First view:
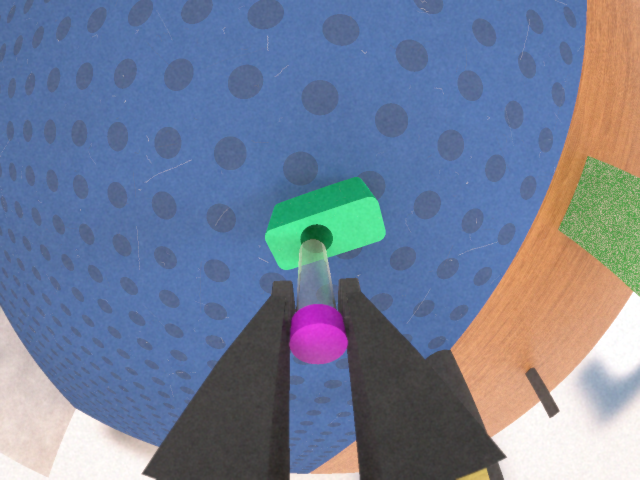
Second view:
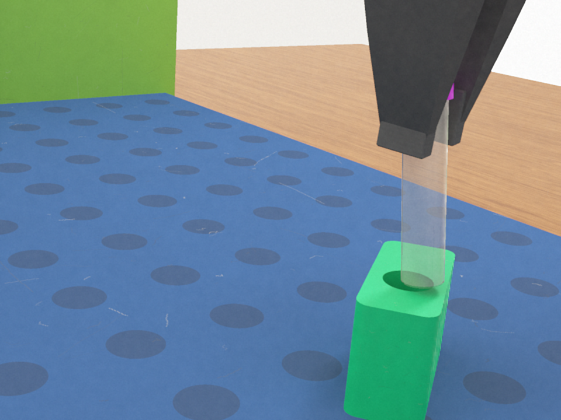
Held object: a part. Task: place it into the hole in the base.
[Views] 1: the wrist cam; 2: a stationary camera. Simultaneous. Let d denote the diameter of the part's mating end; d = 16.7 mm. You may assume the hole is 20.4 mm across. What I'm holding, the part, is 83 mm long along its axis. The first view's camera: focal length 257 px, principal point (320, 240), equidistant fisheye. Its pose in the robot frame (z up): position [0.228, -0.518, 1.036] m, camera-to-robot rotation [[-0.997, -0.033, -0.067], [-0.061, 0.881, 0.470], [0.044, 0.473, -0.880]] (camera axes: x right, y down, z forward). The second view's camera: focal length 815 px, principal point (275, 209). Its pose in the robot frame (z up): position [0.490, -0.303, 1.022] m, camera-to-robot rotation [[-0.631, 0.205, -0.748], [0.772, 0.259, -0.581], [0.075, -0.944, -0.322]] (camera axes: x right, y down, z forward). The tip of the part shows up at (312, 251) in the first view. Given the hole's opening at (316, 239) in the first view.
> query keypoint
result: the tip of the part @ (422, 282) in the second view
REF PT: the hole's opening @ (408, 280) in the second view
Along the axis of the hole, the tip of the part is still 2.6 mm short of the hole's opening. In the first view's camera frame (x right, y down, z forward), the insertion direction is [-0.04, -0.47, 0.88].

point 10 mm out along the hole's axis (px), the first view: (317, 247)
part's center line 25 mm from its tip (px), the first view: (313, 269)
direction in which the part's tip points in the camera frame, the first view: [-0.05, -0.35, 0.93]
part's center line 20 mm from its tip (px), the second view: (423, 232)
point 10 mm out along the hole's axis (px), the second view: (411, 257)
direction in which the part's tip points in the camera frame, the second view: [0.03, 0.97, 0.24]
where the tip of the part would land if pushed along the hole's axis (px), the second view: (421, 288)
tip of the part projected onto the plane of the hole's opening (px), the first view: (312, 249)
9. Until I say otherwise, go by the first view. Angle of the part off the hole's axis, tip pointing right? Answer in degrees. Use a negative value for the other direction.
-1
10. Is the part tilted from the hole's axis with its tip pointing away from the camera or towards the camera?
away
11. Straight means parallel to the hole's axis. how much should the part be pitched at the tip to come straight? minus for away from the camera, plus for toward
+8°
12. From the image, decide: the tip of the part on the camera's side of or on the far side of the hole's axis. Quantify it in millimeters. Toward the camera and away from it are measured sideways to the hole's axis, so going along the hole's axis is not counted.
7.2 mm to the far side
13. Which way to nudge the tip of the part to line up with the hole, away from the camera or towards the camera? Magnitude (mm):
7.2 mm towards
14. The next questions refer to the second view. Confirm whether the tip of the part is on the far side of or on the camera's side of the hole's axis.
camera's side
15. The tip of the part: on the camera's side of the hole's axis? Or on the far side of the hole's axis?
camera's side
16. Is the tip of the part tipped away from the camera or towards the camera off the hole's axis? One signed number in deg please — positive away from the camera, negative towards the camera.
-3
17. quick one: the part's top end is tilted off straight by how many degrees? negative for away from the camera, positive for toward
-3°
